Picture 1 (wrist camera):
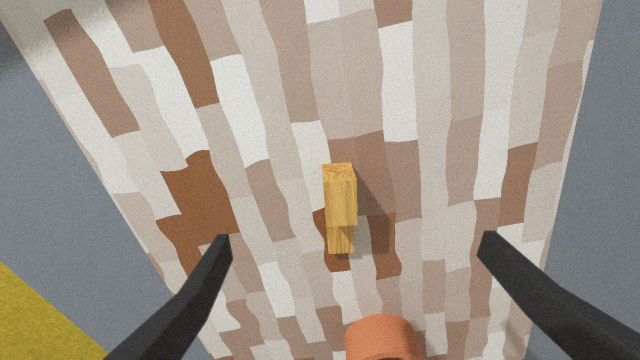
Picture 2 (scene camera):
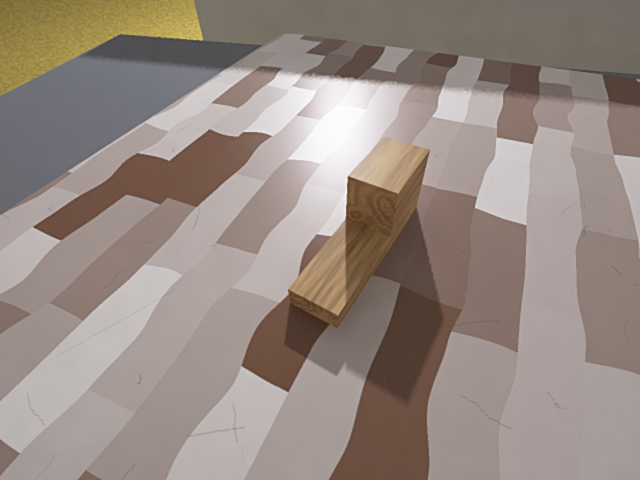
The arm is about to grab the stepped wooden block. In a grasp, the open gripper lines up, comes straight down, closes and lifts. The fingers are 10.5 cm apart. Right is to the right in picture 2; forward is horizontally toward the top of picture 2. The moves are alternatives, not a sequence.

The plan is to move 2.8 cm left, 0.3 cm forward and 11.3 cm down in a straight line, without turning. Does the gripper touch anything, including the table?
No.

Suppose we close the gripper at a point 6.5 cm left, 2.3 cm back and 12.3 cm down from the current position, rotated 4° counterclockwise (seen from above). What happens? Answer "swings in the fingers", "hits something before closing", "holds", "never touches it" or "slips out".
hits something before closing

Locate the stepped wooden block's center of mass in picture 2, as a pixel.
[374, 211]

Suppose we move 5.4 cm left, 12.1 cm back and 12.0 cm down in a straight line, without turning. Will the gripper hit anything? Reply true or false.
false

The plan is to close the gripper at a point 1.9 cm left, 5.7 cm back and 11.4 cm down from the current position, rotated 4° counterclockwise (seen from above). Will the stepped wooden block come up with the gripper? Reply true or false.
true

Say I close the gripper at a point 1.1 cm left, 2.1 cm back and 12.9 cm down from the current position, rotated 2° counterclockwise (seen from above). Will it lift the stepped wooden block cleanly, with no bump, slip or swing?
Yes

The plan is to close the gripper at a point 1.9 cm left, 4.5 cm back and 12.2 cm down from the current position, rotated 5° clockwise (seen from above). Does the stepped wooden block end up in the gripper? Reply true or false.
true

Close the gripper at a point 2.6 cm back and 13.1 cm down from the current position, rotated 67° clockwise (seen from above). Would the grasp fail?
Yes

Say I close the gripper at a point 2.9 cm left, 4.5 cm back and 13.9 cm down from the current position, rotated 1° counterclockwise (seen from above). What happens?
It's held firmly, and lifts cleanly.

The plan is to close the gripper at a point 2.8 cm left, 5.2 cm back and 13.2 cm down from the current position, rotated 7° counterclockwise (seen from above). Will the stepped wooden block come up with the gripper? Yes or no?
Yes

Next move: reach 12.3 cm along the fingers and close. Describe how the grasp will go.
The fingers miss it, and close on air.

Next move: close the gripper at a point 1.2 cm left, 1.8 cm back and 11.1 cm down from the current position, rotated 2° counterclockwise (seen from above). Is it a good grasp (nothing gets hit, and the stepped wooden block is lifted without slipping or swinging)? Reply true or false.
true
